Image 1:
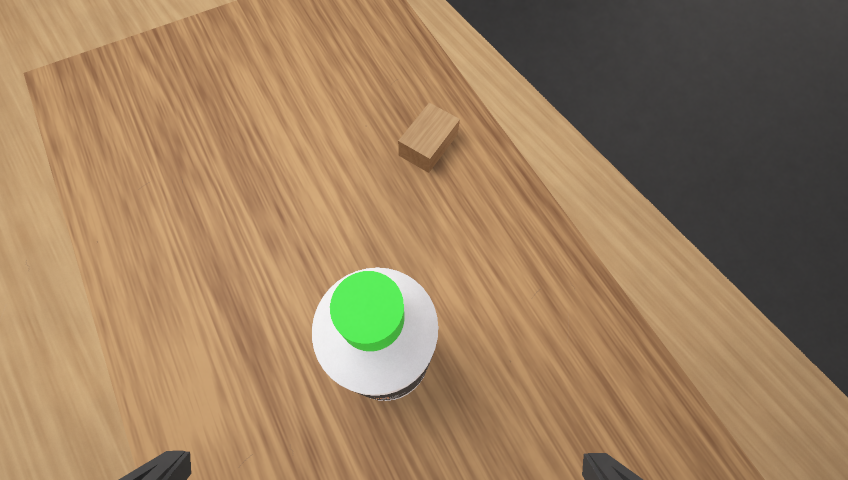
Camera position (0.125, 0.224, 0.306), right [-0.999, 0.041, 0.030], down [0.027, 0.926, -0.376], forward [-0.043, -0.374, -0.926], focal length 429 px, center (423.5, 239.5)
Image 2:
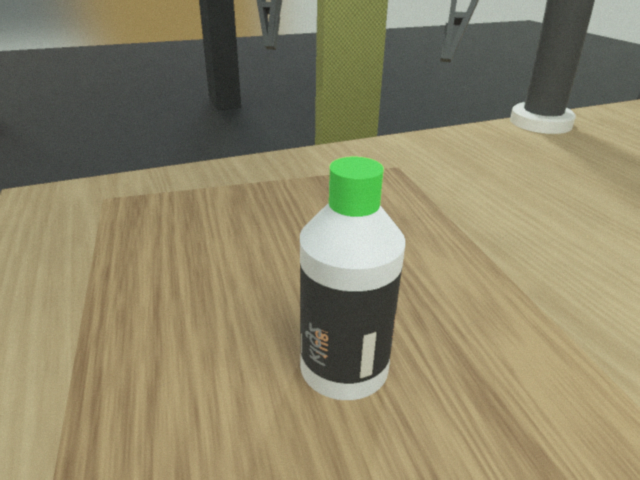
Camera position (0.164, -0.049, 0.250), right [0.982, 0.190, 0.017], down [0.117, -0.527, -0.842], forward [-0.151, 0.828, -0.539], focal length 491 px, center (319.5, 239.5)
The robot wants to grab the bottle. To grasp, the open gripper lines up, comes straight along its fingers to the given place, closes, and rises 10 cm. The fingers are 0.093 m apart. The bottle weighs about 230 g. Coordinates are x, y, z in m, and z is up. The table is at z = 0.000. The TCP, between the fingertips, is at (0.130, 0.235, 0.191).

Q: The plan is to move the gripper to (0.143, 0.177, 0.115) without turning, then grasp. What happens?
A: It's held firmly, and lifts cleanly.

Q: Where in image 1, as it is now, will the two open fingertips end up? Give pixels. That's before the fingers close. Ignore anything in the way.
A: (264, 301) and (470, 304)

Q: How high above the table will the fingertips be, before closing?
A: 0.115 m
